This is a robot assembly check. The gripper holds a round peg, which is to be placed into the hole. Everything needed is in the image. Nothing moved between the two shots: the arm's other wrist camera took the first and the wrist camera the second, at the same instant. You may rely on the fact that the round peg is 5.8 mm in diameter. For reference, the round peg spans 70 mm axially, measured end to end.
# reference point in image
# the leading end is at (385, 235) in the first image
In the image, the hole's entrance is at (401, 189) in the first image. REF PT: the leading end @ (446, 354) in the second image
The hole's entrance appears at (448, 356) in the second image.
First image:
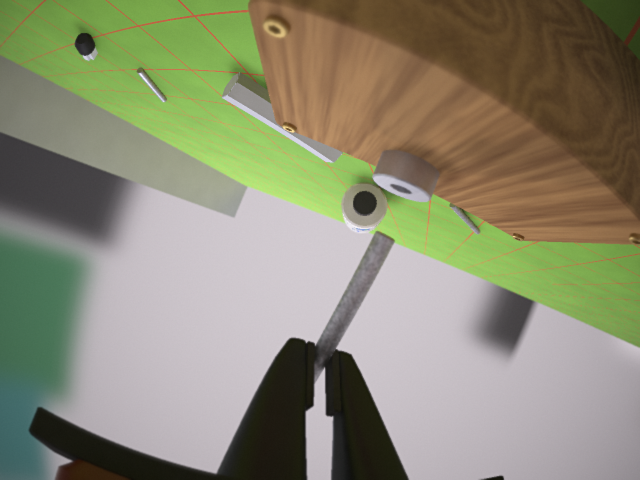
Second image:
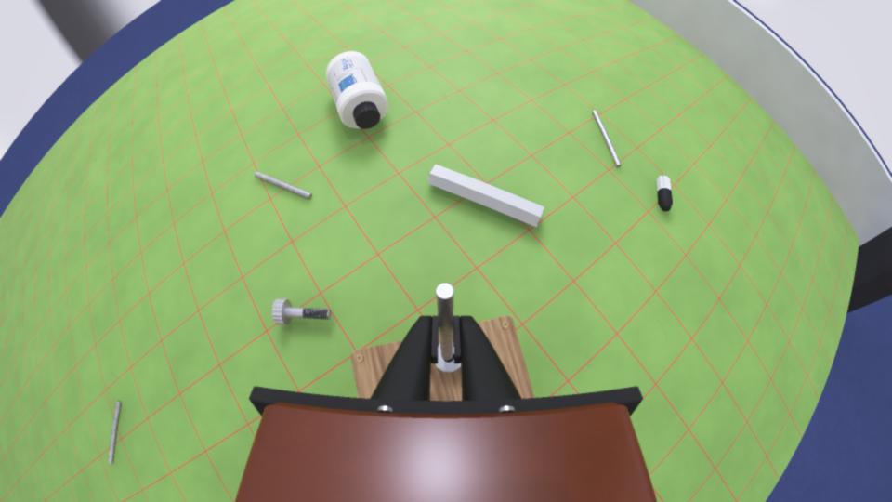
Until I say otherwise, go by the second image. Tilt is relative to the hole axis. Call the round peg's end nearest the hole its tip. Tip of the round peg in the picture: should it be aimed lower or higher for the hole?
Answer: higher
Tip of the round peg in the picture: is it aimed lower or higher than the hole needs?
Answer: lower
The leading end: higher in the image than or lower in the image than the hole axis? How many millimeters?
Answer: 0.1 mm lower
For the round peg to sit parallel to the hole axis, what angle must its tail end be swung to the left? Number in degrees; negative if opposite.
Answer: 0
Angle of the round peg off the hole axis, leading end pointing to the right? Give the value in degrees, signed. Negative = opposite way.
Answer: 0
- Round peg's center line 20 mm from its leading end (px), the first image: (352, 299)
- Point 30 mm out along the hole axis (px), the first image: (358, 293)
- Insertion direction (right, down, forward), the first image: [0.39, -0.92, 0.00]
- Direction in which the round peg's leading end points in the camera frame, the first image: [0.43, -0.88, -0.19]
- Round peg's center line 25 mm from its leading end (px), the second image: (446, 338)
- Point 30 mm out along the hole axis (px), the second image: (448, 350)
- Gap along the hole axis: 13.0 mm
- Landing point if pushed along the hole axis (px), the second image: (447, 356)
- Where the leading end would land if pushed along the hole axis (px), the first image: (403, 190)
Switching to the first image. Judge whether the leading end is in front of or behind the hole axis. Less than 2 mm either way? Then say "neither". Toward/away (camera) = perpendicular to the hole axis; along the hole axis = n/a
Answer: neither
